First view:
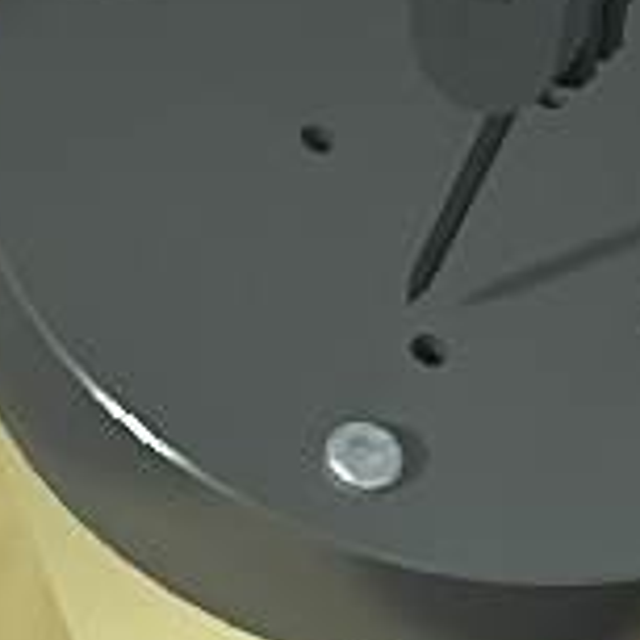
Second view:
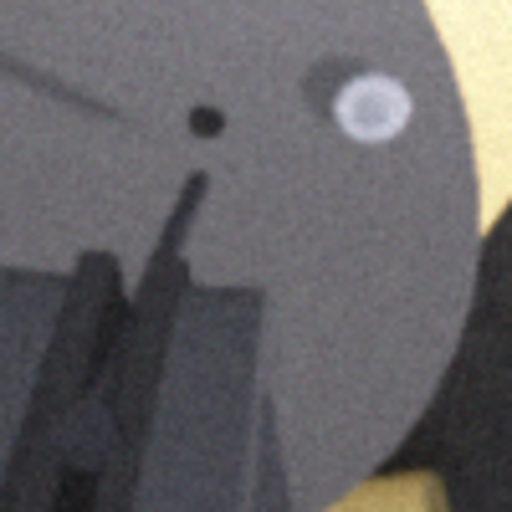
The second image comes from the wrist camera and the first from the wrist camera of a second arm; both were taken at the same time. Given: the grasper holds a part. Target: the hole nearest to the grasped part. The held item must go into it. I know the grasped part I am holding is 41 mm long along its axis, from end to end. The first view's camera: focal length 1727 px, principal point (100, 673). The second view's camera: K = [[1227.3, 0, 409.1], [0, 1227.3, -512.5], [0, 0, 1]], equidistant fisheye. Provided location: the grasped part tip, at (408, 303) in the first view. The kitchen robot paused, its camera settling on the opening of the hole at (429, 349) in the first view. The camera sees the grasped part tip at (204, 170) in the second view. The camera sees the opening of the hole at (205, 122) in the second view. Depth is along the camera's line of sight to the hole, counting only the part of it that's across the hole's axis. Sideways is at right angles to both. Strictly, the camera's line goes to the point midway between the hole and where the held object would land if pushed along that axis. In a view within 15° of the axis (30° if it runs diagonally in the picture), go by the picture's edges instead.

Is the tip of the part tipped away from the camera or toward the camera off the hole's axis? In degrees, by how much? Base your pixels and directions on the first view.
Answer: Toward, 6°

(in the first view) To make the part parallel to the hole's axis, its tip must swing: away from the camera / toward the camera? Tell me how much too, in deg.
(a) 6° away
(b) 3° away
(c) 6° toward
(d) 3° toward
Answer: a

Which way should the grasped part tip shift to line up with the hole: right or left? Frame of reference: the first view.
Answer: Right

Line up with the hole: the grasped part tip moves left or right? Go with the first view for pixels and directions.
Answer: Right
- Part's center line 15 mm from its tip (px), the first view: (478, 163)
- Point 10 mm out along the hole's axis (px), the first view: (469, 270)
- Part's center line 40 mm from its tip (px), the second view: (88, 428)
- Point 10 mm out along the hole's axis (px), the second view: (198, 163)
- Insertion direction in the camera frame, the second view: [-0.11, 0.18, 0.98]
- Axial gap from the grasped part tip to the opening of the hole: 3.1 mm
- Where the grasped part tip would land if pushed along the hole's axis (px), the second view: (206, 157)
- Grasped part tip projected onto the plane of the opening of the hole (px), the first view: (397, 327)
